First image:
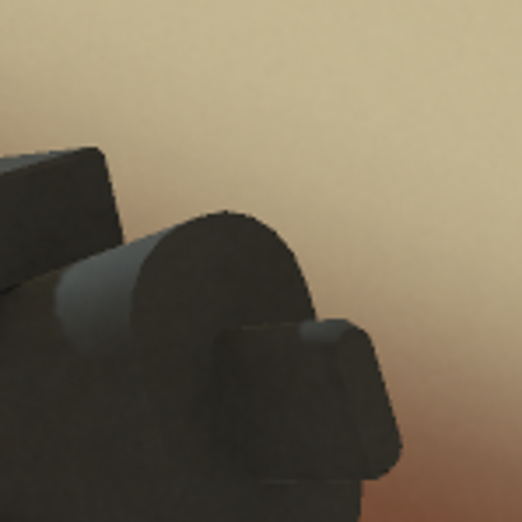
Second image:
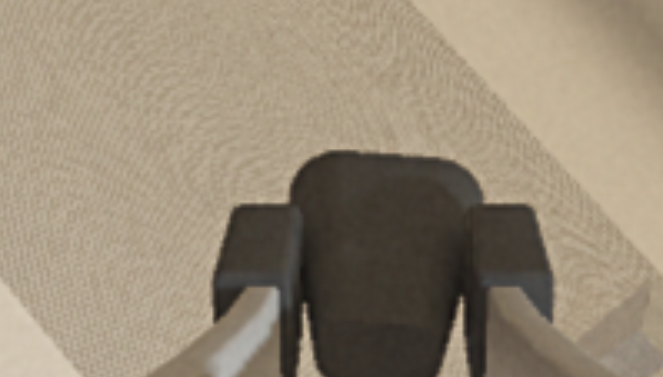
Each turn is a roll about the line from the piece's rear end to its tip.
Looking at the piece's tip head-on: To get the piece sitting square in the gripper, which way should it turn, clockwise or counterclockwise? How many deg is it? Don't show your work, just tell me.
clockwise, 4°

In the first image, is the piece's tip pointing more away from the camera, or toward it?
toward
